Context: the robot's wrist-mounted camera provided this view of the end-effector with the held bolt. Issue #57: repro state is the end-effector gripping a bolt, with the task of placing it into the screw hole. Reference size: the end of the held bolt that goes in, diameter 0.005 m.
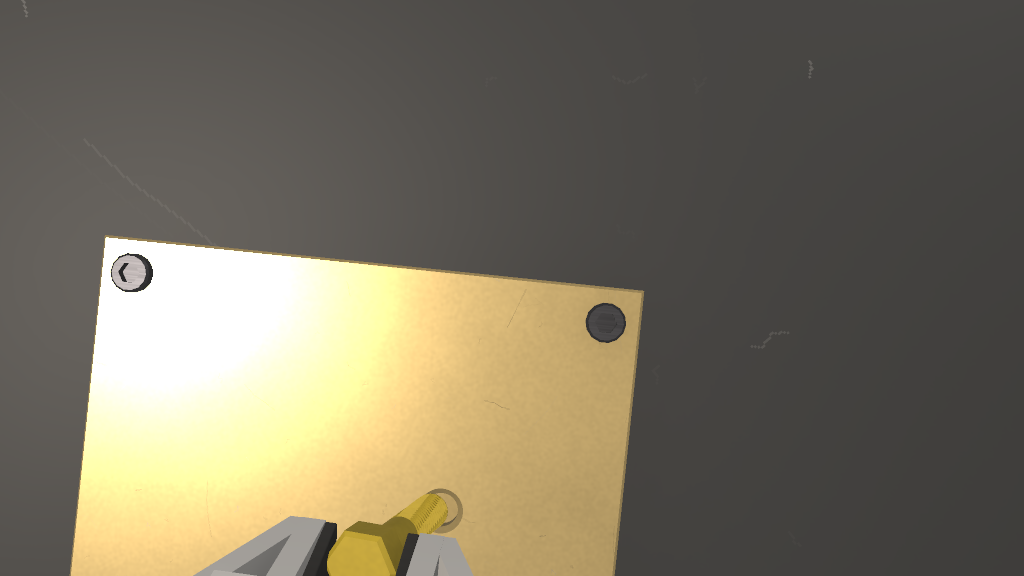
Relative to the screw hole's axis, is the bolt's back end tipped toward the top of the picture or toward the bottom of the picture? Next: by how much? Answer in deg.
down, 1°
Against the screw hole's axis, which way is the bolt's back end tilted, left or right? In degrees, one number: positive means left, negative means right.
11
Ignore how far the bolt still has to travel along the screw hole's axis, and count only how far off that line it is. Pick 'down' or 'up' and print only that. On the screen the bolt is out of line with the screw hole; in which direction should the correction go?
down
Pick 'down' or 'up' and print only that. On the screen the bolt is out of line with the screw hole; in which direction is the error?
up
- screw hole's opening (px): x=440, y=510
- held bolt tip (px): x=431, y=510
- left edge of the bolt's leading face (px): x=415, y=509
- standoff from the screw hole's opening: 1.2 cm
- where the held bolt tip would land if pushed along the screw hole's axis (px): x=441, y=491
